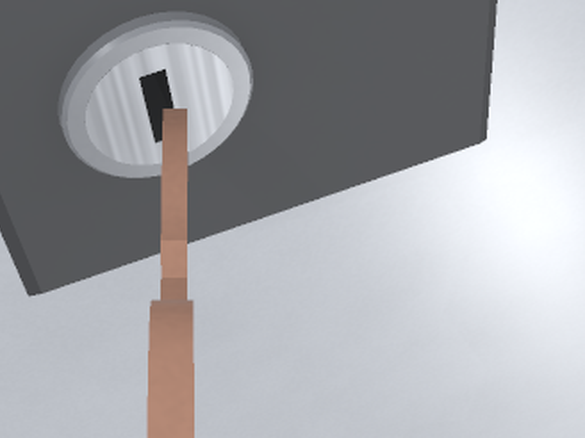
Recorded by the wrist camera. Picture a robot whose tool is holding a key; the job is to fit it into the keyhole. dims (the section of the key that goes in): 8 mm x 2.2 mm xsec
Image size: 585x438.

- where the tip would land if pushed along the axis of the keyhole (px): [169, 103]

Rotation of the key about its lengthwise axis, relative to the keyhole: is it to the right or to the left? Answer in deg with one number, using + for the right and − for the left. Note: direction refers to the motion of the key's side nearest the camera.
8

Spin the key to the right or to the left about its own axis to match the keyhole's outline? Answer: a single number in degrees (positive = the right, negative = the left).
-8
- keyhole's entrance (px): [160, 106]

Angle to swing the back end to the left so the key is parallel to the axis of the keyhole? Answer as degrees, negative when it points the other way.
-18

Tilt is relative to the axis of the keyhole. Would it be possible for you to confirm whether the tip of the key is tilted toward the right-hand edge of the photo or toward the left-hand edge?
It is tilted toward the right-hand edge.
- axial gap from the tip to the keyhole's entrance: 1.9 mm
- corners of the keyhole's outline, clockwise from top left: [138, 77], [165, 68], [179, 134], [154, 143]
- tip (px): [175, 118]
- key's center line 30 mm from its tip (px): [173, 408]
